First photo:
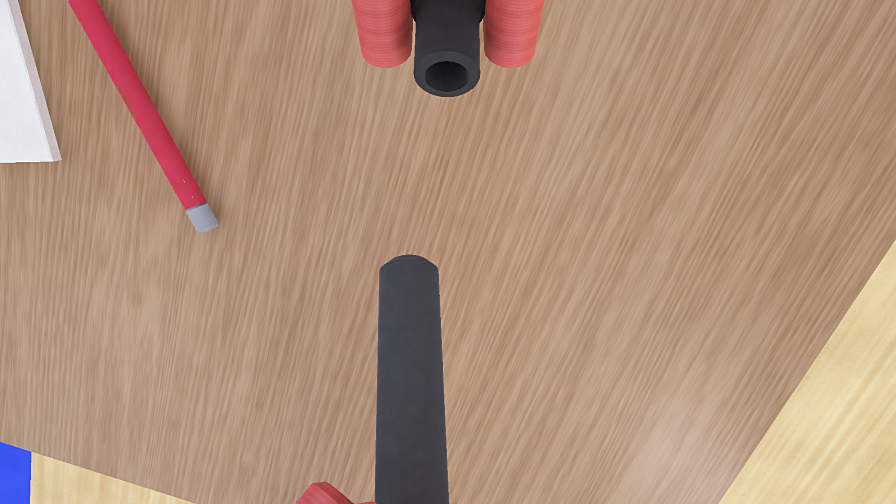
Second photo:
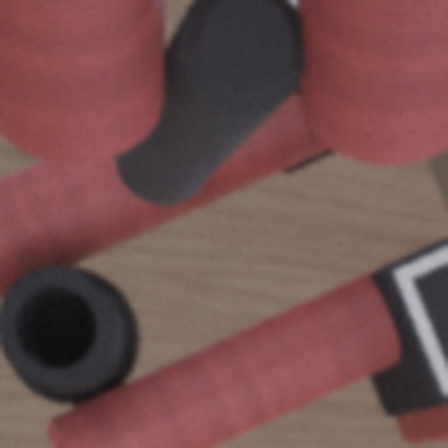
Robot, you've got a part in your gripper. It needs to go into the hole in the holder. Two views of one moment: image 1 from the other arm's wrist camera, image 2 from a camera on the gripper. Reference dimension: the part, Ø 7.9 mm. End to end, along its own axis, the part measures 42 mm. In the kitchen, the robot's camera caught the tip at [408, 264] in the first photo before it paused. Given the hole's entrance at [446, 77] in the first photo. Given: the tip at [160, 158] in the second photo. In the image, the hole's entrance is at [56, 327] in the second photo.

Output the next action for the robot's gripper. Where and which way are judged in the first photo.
Swing the part's rear end 3° to the left and 9° away from the viewer, pivoting on its tip. Move the part 5 mm to the right and 17 mm away from the viewer. Then push it straight in.
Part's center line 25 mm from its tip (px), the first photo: [411, 466]
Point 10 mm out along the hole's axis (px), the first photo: [446, 119]
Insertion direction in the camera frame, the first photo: [0.01, -0.94, 0.35]
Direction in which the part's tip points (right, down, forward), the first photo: [-0.05, -0.87, 0.49]
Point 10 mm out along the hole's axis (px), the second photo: [46, 322]
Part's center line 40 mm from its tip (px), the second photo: [240, 50]
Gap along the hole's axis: 45 mm
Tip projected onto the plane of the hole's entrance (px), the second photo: [177, 223]
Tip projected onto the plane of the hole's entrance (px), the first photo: [419, 7]
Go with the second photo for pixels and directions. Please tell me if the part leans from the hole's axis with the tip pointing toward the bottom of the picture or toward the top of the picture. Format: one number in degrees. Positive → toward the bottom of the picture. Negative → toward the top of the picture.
0
